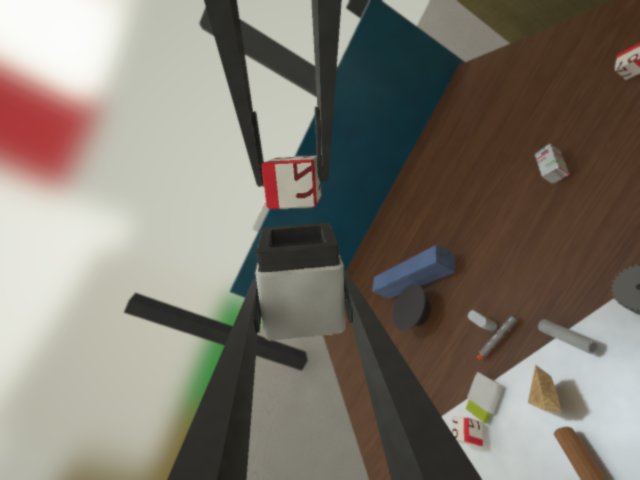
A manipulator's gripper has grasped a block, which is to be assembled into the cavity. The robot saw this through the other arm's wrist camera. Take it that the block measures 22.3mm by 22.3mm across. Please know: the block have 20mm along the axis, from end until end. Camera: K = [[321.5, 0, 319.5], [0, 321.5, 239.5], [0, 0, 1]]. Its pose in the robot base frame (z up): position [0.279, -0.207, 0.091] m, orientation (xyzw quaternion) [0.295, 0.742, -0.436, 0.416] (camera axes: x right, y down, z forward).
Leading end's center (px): (295, 202)
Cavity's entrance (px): (296, 235)
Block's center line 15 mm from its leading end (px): (292, 170)
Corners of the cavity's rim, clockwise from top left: (271, 229), (321, 225), (326, 242), (268, 247)
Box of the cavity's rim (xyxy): [268, 225, 326, 247]
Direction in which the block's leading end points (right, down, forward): [0.06, 0.94, 0.34]
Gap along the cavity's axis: 10.6 mm
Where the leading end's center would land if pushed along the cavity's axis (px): (297, 223)
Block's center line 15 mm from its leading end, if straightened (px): (292, 170)
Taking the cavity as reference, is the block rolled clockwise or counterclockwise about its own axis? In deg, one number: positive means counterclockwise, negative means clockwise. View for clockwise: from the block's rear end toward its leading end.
-13
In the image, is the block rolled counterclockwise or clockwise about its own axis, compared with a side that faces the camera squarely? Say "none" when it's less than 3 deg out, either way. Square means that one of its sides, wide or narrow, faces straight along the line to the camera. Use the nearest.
Clockwise
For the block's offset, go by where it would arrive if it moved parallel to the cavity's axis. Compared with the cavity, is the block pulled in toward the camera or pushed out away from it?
Pushed out
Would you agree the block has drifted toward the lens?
No
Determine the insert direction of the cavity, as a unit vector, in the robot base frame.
[0.84, 0.12, -0.52]
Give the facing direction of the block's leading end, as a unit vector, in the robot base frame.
[0.84, 0.12, -0.52]
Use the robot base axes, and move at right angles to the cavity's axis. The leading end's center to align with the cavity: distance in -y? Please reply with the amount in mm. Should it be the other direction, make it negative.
-17.6
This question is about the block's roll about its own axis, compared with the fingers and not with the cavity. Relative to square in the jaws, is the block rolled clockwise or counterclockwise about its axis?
Clockwise
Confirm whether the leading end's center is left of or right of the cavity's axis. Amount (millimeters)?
0.5 mm right
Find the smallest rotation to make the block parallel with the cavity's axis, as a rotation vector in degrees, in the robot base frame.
[0, 0, 0]
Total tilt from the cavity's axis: 0 deg
